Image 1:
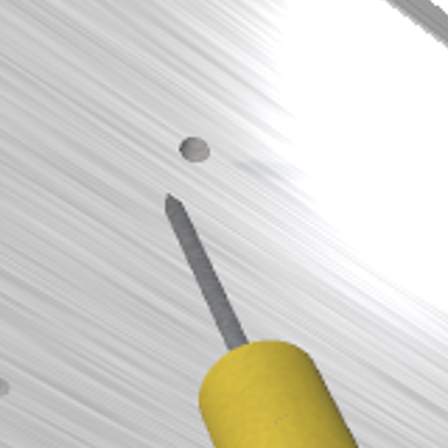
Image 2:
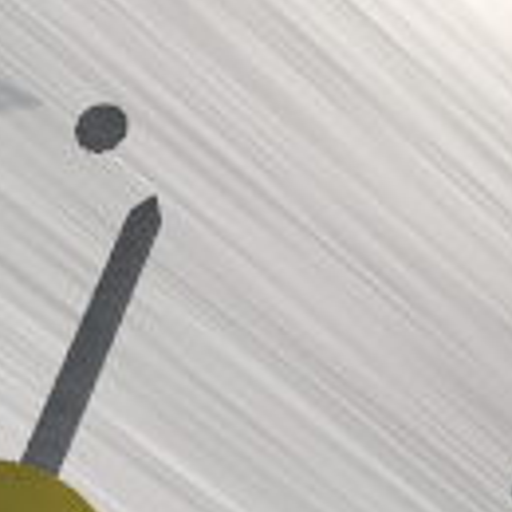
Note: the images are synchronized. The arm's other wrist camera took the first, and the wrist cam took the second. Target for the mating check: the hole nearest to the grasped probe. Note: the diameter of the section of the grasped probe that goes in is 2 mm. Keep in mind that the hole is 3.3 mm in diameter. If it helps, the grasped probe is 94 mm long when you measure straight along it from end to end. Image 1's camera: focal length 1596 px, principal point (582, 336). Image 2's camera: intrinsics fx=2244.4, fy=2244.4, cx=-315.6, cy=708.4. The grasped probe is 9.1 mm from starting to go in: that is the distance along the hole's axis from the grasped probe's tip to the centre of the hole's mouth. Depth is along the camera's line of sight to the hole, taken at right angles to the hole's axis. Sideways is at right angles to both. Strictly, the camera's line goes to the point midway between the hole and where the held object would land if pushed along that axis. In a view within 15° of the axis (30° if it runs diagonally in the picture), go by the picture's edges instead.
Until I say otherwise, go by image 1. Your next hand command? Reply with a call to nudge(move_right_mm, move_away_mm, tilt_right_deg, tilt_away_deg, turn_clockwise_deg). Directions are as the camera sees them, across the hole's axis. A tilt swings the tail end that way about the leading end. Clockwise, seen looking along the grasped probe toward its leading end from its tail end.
nudge(1.3, -0.6, -20, 9, 0)
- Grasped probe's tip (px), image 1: (167, 194)
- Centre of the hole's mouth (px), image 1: (194, 150)
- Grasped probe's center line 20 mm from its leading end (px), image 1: (214, 294)
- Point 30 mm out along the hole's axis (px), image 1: (146, 311)
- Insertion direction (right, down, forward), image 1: [-0.04, -0.60, 0.80]
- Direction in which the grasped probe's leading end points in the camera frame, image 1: [-0.41, -0.54, 0.73]
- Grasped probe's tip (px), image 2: (154, 196)
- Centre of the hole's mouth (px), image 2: (101, 128)
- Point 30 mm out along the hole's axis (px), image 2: (205, 388)
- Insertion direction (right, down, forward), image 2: [-0.03, -0.64, 0.77]
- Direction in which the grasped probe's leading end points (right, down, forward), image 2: [0.34, -0.62, 0.71]
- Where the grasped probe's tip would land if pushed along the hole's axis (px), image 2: (125, 126)
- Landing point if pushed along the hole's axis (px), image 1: (181, 150)
